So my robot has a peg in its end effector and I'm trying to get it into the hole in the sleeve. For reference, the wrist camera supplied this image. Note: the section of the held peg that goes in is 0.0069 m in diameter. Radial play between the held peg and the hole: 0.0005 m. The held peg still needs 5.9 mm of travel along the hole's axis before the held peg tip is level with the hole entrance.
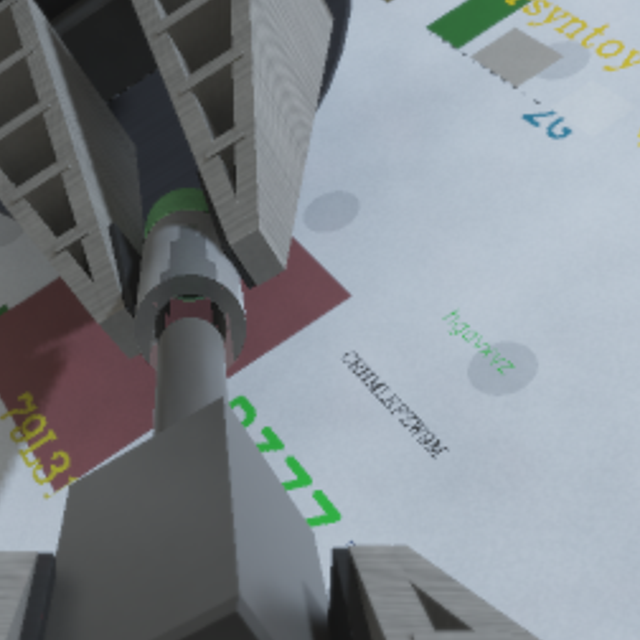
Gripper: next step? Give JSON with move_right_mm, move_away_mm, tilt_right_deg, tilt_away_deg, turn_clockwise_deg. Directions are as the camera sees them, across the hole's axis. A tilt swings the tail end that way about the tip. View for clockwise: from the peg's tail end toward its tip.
{"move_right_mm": 0.0, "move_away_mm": 0.0, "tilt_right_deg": 0, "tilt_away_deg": 0, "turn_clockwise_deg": 0}
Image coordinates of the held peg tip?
[190, 349]
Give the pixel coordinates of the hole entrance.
[190, 329]
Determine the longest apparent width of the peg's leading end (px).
66
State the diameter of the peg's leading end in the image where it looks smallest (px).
62
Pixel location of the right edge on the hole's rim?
[226, 329]
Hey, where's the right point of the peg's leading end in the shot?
[223, 348]
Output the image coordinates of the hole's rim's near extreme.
[189, 294]
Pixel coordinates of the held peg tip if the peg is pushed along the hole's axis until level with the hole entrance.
[190, 329]
